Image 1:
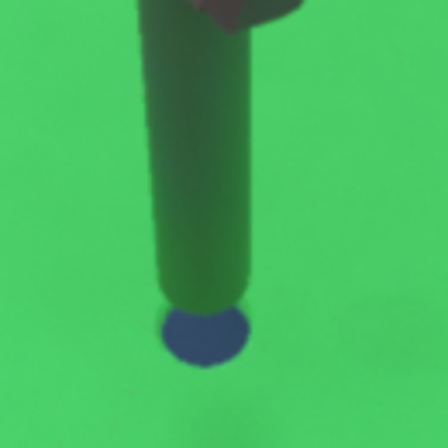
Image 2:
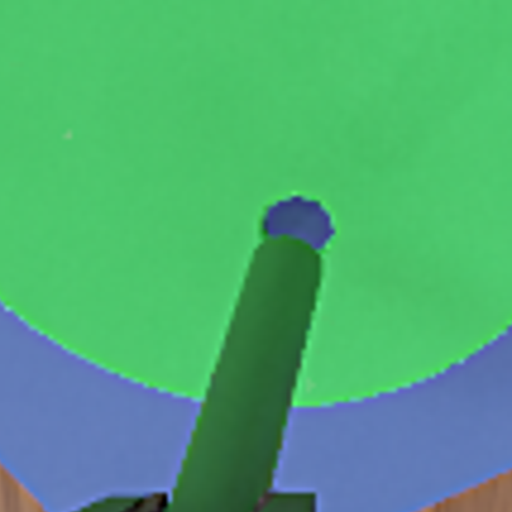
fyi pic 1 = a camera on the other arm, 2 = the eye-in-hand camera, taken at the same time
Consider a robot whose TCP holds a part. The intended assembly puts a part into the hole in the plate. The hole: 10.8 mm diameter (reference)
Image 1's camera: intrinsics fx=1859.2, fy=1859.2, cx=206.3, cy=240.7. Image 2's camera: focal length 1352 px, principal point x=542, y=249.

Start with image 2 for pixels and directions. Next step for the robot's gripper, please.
It's lined up and straight, so slide it straight in.

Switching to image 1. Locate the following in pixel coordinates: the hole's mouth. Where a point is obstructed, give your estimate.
x=205, y=325

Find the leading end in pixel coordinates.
x=203, y=274

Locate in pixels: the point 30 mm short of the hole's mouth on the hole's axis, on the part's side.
x=200, y=179

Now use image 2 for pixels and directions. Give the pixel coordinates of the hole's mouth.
x=298, y=230

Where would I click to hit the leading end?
x=287, y=267

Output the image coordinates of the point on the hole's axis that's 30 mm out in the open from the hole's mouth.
x=267, y=337

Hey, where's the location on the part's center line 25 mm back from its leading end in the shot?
x=259, y=364

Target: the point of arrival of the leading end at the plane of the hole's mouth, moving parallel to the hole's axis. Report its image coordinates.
x=297, y=230

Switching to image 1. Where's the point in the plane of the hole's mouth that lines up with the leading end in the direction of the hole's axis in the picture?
x=205, y=325

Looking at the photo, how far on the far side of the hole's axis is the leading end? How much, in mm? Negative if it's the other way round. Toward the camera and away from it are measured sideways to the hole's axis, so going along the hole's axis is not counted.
0.0
